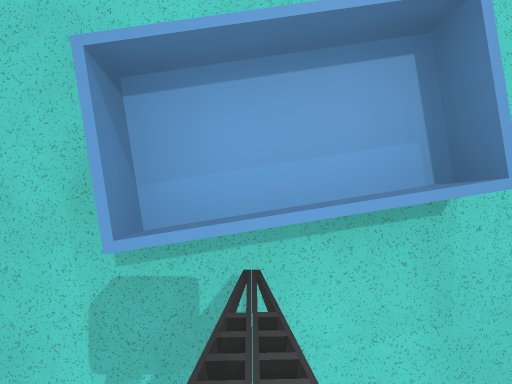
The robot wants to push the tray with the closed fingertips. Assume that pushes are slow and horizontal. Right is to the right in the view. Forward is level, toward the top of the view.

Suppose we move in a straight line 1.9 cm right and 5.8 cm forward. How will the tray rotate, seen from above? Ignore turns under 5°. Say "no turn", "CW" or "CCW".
no turn
